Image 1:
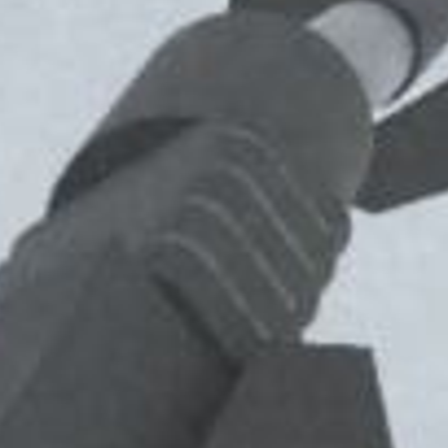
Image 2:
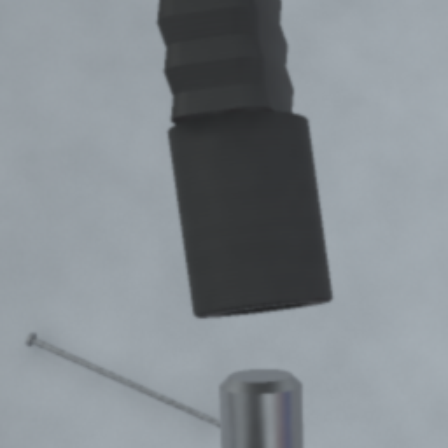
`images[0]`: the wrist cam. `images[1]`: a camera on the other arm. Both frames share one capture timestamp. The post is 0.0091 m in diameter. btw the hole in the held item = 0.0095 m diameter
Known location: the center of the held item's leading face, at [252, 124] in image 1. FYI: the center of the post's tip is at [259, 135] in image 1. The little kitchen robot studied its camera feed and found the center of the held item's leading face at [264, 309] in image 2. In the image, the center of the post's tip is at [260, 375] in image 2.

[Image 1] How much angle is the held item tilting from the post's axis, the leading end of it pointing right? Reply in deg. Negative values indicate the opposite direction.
4

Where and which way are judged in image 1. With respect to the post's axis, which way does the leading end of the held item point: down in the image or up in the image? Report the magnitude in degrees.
13° up

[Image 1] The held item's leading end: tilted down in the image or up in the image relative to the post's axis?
Up

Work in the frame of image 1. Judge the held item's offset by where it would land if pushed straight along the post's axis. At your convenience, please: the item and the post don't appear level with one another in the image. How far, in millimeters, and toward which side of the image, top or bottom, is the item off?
Toward the top, 1.5 mm

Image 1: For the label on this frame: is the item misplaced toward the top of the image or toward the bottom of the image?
Top
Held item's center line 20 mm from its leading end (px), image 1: [179, 246]
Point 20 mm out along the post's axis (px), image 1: [212, 174]
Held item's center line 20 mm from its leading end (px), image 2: [238, 126]
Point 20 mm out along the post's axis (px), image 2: [255, 194]
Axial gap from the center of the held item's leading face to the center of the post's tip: 0.0077 m
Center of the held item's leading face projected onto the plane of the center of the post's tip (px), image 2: [266, 378]
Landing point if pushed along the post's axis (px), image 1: [268, 112]

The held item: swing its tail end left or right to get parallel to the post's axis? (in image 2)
Right

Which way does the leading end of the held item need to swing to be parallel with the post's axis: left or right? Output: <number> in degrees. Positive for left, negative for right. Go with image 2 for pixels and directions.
6
